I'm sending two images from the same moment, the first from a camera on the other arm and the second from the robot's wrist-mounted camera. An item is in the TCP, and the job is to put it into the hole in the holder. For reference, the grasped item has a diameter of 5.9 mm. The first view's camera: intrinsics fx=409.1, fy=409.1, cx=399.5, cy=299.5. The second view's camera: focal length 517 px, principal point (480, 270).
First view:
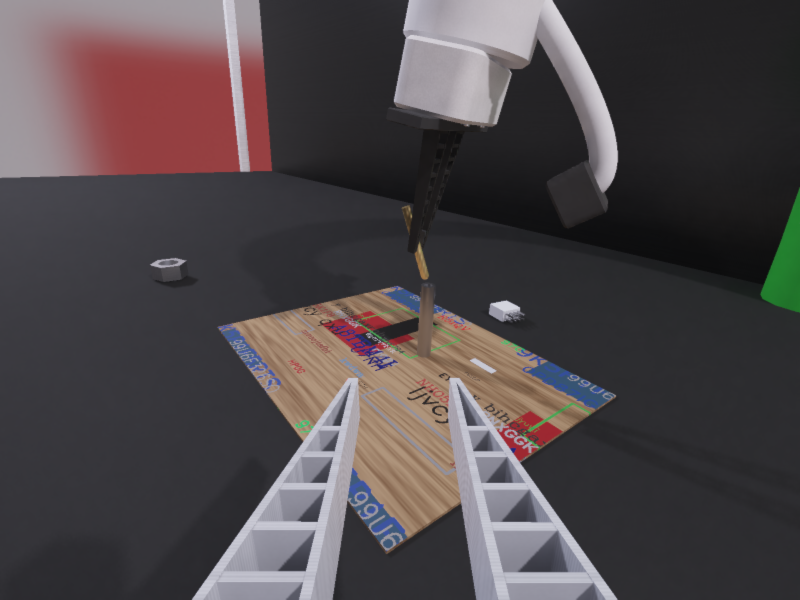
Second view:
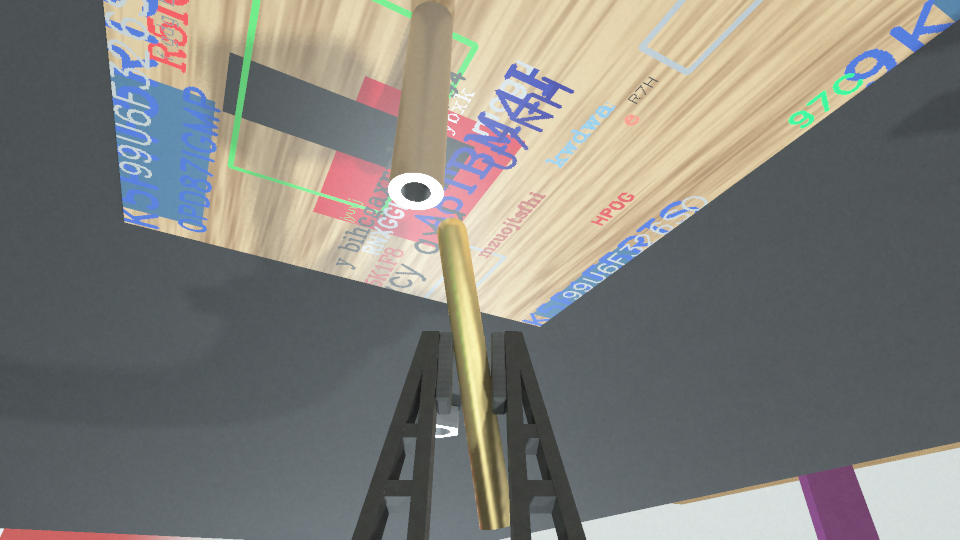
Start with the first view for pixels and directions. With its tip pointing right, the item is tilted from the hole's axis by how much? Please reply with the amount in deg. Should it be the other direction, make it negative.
18.1
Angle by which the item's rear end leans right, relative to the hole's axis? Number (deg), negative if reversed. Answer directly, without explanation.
-18.1
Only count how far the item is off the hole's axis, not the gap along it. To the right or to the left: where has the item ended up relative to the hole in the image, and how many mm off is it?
To the left, 2 mm
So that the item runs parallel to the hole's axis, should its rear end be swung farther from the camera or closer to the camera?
farther
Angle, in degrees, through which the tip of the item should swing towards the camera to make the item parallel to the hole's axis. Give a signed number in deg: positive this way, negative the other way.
3.5
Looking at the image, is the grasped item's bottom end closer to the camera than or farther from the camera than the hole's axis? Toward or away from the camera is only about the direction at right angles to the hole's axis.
closer
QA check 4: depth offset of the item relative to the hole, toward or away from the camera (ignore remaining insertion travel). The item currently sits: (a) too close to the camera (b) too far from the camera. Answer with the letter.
a
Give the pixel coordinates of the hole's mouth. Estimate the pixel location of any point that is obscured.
(428, 285)
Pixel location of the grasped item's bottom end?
(425, 279)
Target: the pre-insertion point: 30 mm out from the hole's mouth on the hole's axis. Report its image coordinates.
(431, 246)
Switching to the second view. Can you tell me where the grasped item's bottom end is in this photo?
(450, 219)
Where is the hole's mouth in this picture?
(416, 192)
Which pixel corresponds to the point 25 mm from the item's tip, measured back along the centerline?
(469, 345)
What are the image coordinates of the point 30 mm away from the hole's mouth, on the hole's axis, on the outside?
(403, 324)
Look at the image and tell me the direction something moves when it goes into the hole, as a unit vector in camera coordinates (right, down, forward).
[0.00, -0.84, 0.55]
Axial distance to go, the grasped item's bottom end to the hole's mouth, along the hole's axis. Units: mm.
7 mm
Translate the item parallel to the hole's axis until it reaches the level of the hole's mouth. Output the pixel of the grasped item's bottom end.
(451, 191)
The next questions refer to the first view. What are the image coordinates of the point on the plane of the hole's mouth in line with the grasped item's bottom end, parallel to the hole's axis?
(425, 288)
